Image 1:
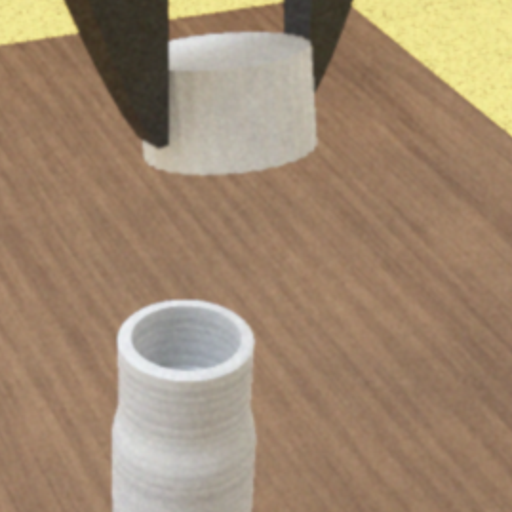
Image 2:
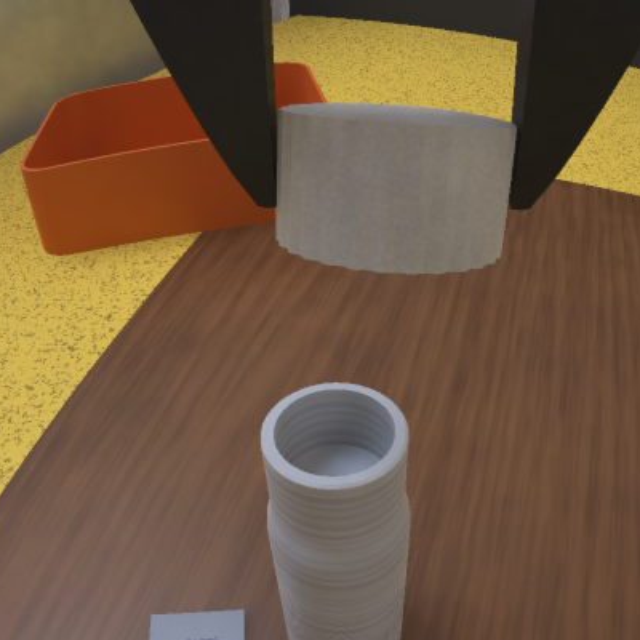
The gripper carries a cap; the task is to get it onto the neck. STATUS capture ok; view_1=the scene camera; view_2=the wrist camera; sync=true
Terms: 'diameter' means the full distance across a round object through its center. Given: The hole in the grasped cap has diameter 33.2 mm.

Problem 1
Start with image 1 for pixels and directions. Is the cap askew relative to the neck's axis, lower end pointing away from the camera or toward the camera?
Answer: Toward
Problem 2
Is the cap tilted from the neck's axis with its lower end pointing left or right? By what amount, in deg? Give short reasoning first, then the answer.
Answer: Lower end at (230, 149)
20 mm back along its center line: (222, 61)
If it were straight, that would be at (233, 68)
The difference has a component of 10.9 px left
At about 4.57 px/mm, that's 10.9 / 4.57 = 2.4 mm
Its back end leans asin(2.4 / 20) = 7° that way, so its lower end points right
Answer: Right, 7°
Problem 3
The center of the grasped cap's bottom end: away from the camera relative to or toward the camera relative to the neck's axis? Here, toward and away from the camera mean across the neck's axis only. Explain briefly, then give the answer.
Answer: Image 1: lower end at (230, 149), neck at (186, 337)
Image 2: lower end at (389, 239), neck at (334, 430)
Let g be the gap along the axis, d the offset away from image 1's camera, and s the offset to the right in image 1
s ≈ 8.9 mm
In image 1 it looks 42.5 mm out along the axis: 0.81 g + 0.59 d - 0.01 s = 42.5
In image 2 it looks 10.9 mm across the axis (right is positive): 0.68 d + 0.73 s = 10.9
Solving: g = 47.9 mm, d = 6.5 mm
Answer: Away
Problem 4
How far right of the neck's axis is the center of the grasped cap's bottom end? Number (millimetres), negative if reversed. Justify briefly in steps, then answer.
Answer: Lower end at (230, 149), neck at (186, 337)
Gap along the axis ≈ 48.0 mm
Pushed straight on, it lands at (223, 323)
Its miss has a component of 36.6 px right
Scale that way ≈ 4.12 px/mm
Offset = 36.6 / 4.12 = 8.9 mm
Answer: +8.9
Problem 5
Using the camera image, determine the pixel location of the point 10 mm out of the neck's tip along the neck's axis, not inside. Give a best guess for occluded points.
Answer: (187, 303)
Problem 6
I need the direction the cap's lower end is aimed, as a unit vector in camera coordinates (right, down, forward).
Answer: [0.08, 0.92, 0.39]
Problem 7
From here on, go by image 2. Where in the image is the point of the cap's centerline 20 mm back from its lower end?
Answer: (397, 126)
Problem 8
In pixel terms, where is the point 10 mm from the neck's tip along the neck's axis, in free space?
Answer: (332, 396)
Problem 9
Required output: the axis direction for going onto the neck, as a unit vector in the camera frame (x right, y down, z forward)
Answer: [0.00, 0.65, 0.76]
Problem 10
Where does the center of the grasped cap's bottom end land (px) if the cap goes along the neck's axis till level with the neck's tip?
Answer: (384, 432)
